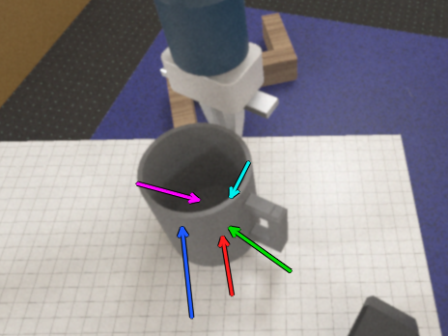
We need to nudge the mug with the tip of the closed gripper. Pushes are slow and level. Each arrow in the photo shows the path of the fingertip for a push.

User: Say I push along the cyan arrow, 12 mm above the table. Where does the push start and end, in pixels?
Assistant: From (248, 162) to (231, 196)

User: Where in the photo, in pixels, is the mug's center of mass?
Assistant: (214, 205)

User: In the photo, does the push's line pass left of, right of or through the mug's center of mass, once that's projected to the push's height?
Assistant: Through it

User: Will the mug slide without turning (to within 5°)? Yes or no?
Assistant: Yes
